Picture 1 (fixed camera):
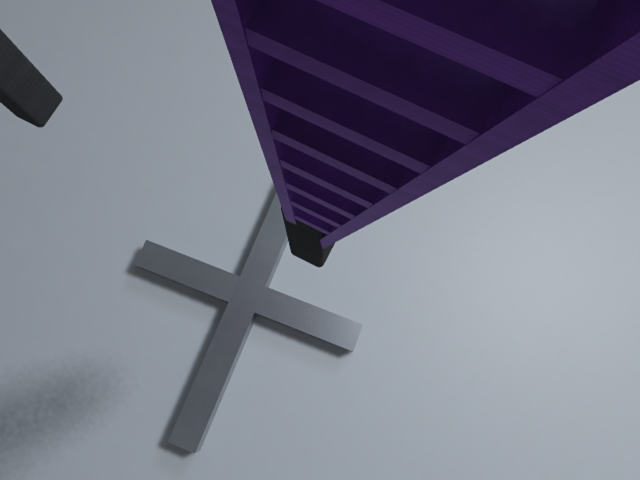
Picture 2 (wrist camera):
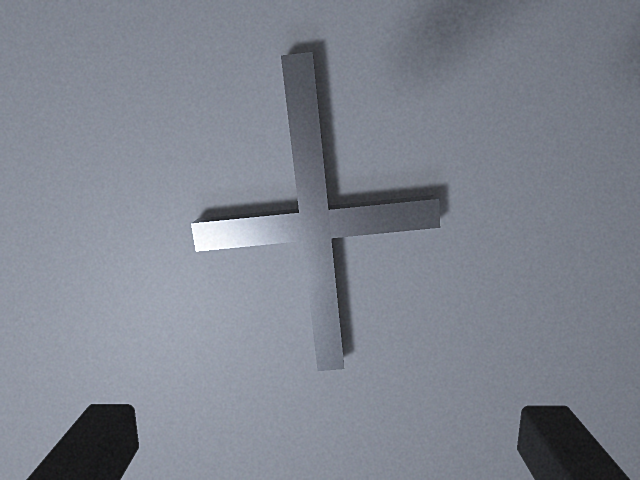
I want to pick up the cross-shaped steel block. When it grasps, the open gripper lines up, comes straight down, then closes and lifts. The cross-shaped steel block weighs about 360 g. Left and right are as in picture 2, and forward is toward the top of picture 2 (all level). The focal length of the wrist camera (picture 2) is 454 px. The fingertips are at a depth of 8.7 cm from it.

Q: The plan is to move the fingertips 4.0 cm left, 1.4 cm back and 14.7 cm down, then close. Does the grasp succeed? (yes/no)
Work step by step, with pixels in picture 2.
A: Open fingertips: (177, 265) and (318, 265)
Their height above the table: 0.5 cm
Way in: a finger hits the cross-shaped steel block at (333, 259).
Answer: no

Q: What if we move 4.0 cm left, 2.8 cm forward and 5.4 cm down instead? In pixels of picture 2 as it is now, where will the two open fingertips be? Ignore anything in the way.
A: (66, 224) and (315, 224)

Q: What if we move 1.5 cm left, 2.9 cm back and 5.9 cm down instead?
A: (172, 387) and (391, 388)
